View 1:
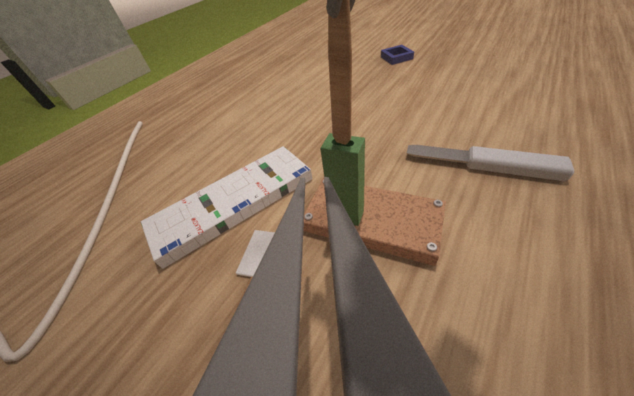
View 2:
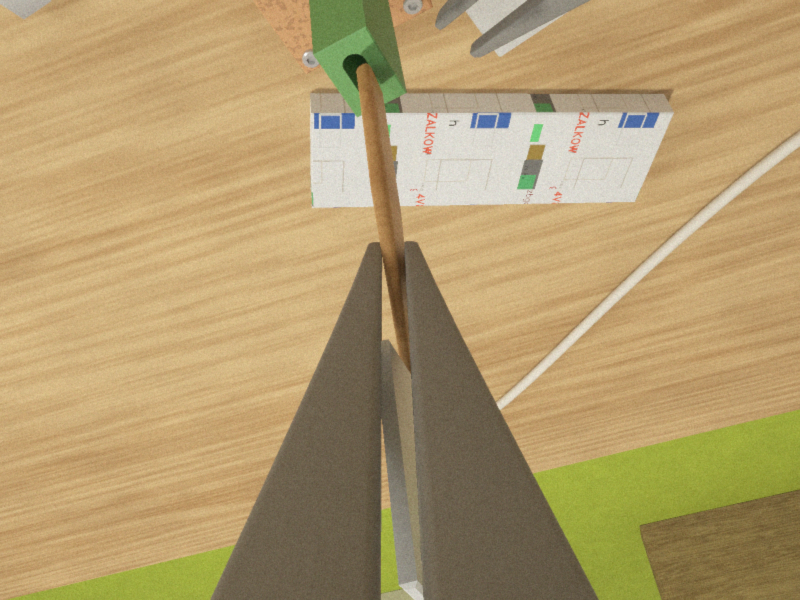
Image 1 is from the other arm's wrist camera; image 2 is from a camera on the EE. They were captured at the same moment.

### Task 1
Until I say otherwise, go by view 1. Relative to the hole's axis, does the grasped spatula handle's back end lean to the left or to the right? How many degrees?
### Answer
2° right
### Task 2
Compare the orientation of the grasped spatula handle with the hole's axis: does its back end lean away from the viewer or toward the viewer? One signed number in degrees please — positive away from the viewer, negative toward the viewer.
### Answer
-1
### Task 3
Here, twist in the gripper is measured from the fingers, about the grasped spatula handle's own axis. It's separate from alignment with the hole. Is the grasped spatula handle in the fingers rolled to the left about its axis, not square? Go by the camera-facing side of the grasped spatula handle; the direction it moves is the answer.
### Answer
no
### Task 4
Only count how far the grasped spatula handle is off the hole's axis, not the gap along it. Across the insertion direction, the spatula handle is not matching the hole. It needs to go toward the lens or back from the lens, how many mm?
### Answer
Back from the lens, 2.0 mm.
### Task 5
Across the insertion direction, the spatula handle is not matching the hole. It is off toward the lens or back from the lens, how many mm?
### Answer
Toward the lens, 2.0 mm.
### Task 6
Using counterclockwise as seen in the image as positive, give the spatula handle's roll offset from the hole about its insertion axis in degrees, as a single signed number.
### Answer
-7
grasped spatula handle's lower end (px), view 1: (341, 142)
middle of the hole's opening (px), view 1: (342, 142)
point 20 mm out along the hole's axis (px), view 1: (341, 112)
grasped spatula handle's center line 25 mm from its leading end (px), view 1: (340, 102)
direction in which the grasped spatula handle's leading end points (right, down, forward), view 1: [0.09, 0.65, 0.75]
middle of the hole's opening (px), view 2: (361, 75)
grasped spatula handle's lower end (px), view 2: (368, 74)
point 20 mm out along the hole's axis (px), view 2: (368, 122)
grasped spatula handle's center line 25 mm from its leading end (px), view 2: (376, 132)
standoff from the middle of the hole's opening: 1.6 mm
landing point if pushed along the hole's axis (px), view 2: (368, 71)
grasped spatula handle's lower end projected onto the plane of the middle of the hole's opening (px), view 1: (342, 144)
